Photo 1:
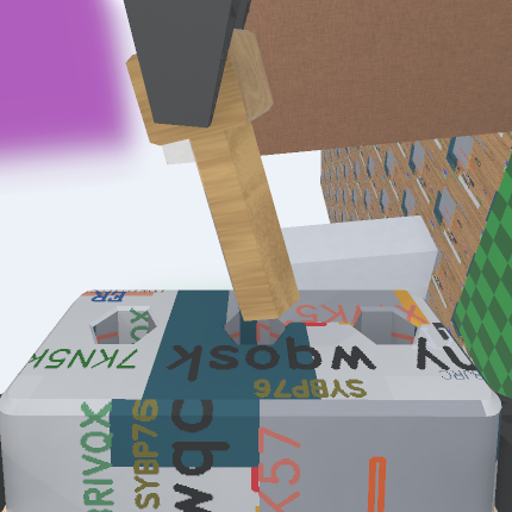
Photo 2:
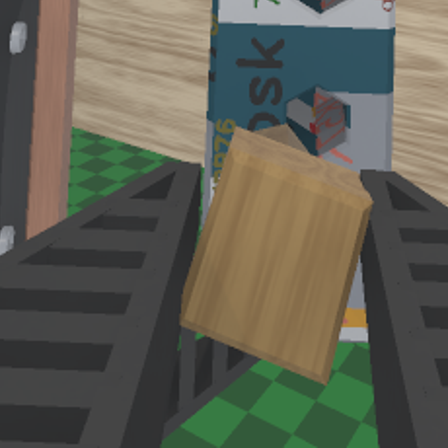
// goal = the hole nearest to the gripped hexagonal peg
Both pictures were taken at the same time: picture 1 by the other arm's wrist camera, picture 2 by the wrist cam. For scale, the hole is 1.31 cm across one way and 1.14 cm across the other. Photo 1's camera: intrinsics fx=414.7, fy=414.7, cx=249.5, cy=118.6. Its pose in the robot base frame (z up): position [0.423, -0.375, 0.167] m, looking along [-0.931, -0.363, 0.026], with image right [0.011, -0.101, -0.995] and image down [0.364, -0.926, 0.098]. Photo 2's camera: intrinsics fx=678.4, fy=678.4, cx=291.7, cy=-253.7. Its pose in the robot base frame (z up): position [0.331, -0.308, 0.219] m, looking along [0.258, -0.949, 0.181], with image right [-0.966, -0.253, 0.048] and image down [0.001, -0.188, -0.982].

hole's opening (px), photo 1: (254, 323)
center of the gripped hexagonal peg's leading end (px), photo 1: (268, 301)
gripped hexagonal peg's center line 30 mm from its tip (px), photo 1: (223, 145)
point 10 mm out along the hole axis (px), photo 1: (254, 277)
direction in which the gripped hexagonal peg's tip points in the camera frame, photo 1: [0.27, 0.96, 0.09]
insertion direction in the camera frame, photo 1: [0.00, 0.99, 0.12]
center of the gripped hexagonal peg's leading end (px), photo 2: (275, 161)
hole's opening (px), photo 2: (316, 124)
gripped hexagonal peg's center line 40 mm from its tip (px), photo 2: (275, 236)
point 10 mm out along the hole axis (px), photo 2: (318, 150)
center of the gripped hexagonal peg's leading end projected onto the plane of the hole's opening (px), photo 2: (276, 135)
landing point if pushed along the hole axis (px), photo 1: (268, 348)
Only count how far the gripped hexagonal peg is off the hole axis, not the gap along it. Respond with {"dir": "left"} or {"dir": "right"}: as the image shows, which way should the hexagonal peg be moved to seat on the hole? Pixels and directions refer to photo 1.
{"dir": "left"}
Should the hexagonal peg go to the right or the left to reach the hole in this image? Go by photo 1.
The left
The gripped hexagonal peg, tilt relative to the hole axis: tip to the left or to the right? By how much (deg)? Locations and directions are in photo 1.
right, 15°
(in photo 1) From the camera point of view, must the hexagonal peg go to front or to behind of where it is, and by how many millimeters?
To behind, 7.4 mm
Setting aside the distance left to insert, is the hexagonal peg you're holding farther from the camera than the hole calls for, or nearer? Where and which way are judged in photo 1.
Nearer
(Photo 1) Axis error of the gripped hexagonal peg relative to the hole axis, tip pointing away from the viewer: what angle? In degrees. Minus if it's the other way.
-1
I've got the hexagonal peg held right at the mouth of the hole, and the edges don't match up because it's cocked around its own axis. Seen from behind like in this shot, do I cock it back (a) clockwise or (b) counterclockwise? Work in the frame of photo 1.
b
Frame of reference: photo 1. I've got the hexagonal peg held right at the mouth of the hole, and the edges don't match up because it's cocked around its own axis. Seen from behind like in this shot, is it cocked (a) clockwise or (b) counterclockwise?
a
